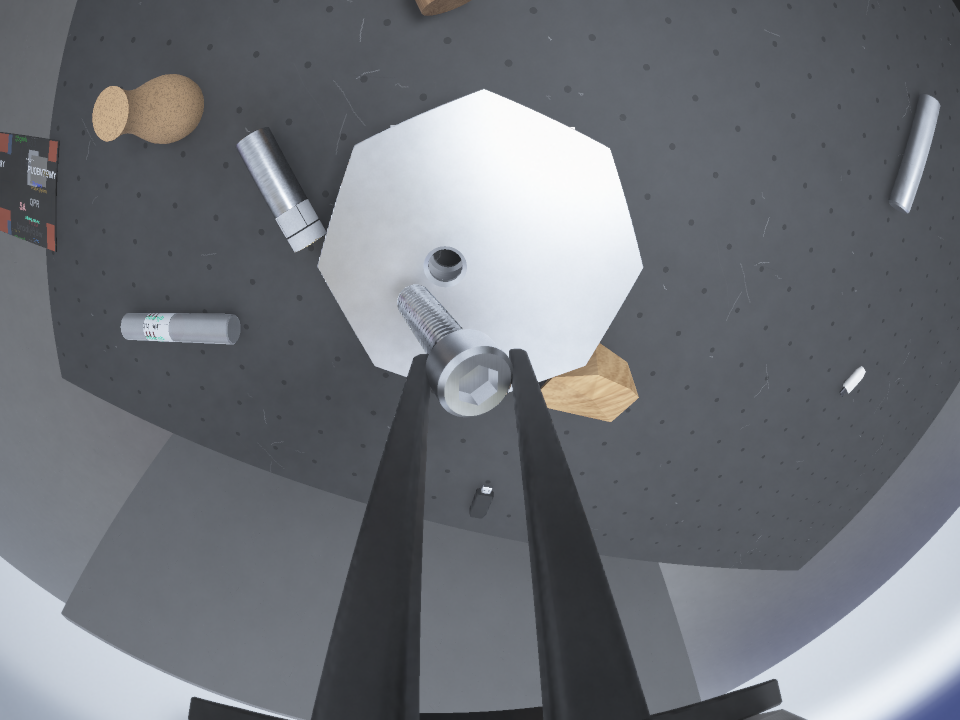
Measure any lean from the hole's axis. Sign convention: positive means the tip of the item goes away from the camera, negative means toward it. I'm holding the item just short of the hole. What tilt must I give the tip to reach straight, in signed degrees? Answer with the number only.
-7

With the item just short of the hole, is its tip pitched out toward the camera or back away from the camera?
Back away from the camera

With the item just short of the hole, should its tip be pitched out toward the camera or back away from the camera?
Out toward the camera

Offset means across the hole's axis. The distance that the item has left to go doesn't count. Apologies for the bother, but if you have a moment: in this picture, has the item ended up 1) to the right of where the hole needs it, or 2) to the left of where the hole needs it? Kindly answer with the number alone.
2

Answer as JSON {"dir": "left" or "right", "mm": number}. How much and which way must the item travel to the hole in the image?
{"dir": "right", "mm": 10.1}

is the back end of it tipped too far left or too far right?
right

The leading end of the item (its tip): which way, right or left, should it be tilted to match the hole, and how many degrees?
Right, 21°

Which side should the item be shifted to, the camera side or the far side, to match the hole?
The camera side, 12.2 mm.

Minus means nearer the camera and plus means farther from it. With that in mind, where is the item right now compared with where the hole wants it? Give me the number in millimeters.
+12.2 mm
